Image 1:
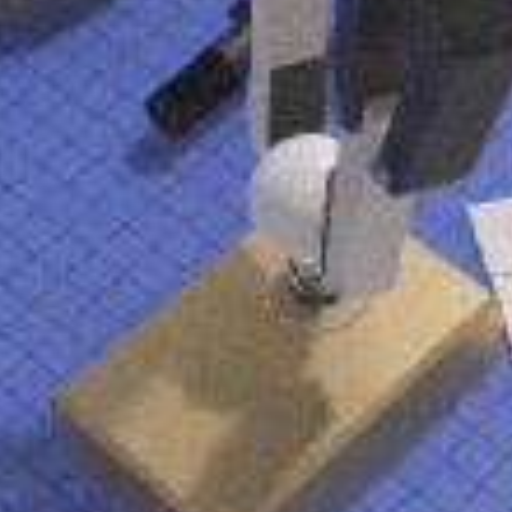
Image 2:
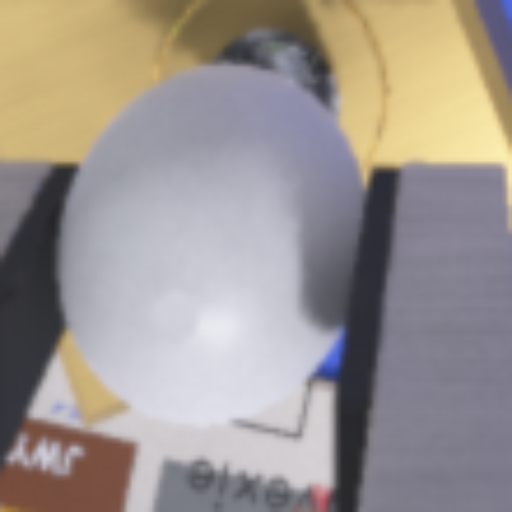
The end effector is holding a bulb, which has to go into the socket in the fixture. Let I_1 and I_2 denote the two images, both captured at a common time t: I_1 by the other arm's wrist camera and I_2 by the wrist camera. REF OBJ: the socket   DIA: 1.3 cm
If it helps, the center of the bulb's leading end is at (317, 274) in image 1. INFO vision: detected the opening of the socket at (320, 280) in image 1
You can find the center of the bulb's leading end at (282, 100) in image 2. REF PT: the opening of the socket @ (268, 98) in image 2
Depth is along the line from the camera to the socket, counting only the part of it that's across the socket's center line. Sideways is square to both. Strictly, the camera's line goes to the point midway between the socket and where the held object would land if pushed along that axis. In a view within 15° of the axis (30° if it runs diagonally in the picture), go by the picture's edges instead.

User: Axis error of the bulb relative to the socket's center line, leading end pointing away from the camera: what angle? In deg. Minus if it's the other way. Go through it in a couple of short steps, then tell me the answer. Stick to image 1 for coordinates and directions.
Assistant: If it were straight, the bulb would be seen about 36° from end-on
It's seen about 33° from end-on
Its back end leans 36 - 33 = 3° closer to the camera, so its leading end points farther from the camera
Answer: 3
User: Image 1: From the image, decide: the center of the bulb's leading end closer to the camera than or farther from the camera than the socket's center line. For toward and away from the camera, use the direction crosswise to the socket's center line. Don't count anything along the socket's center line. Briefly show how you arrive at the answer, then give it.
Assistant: Image 1: leading end at (317, 274), socket at (320, 280)
Image 2: leading end at (282, 100), socket at (268, 98)
Let g be the gap along the axis, d the offset away from image 1's camera, and s the offset to the right in image 1
s ≈ -0.5 mm
In image 1 it looks 1.3 mm out along the axis: 0.58 g + 0.82 d = 1.3
In image 2 it looks 1.4 mm across the axis (right is positive): 1.0 d + 0.07 s = 1.4
Solving: g = 0.2 mm, d = 1.4 mm
Answer: Farther
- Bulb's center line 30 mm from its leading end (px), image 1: (311, 186)
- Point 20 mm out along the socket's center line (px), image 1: (314, 220)
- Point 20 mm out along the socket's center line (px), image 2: (228, 193)
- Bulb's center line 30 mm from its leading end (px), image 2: (205, 257)
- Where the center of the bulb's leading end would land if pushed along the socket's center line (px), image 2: (283, 98)
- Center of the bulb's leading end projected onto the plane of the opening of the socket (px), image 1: (317, 275)
